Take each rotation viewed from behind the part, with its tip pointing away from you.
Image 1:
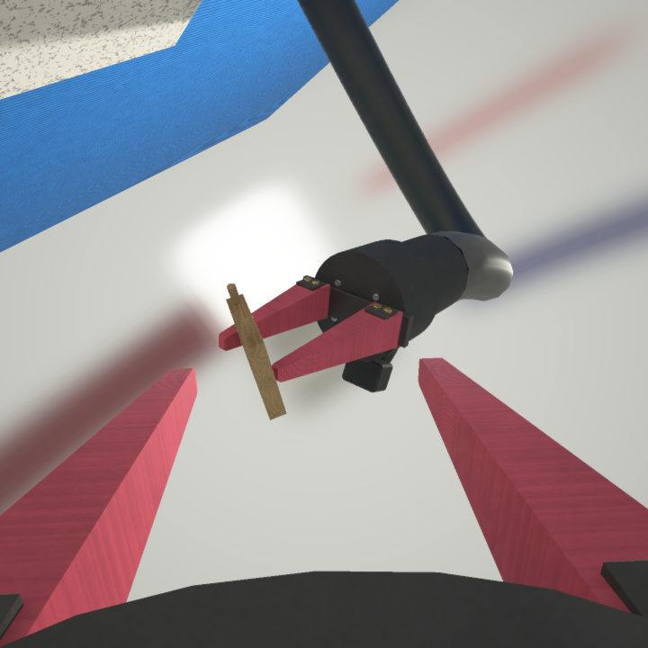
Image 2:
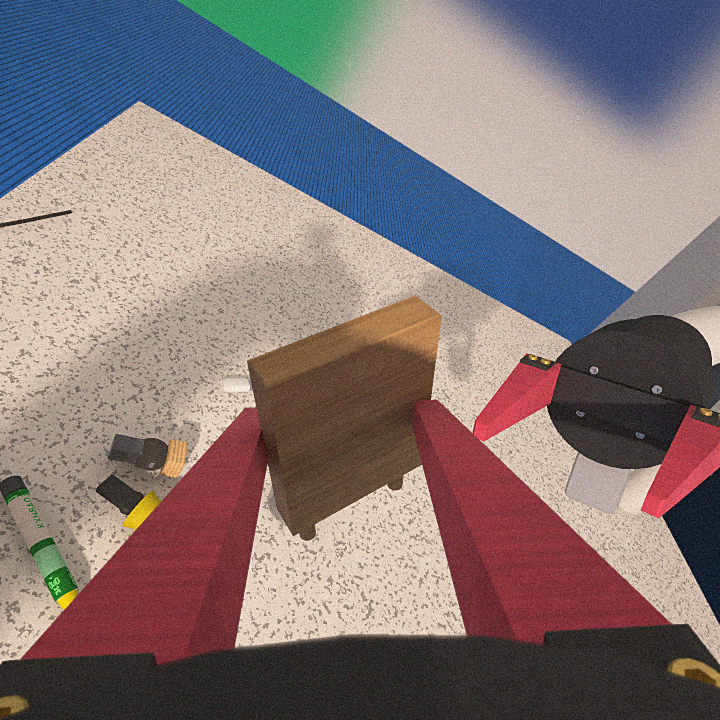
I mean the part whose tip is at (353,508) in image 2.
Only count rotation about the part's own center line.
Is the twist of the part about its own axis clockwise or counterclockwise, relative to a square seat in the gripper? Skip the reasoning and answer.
counterclockwise
